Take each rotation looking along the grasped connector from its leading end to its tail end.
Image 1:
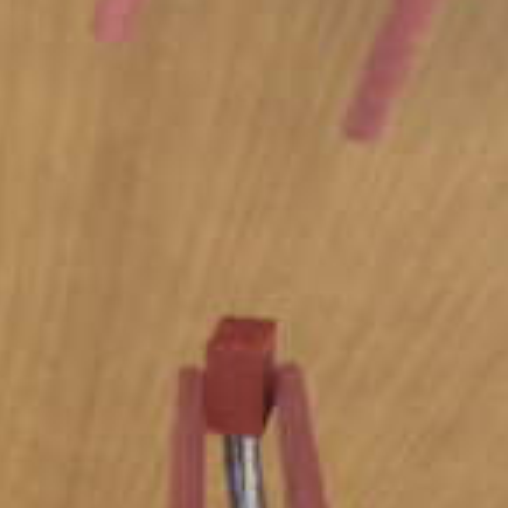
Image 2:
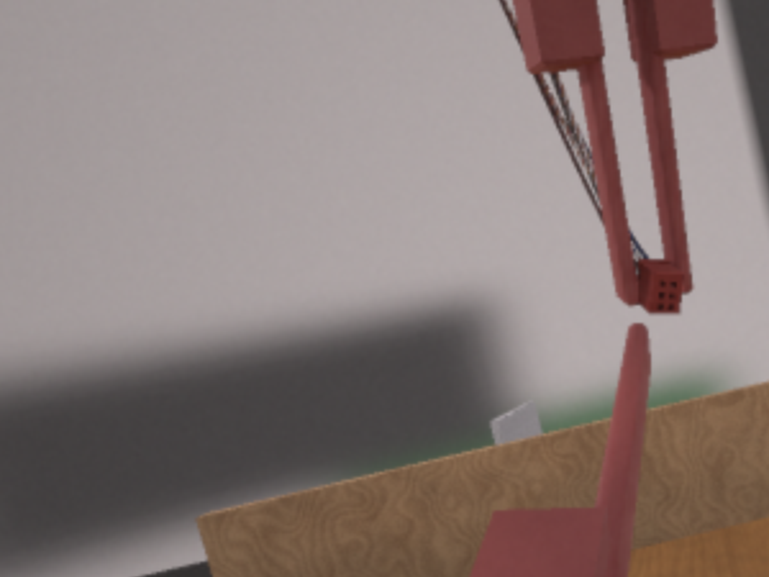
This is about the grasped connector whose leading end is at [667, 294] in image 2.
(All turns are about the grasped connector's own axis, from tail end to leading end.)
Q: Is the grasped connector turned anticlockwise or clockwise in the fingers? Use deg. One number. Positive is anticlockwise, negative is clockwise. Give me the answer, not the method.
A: -14
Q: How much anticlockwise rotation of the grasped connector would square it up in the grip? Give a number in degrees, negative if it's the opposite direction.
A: 14
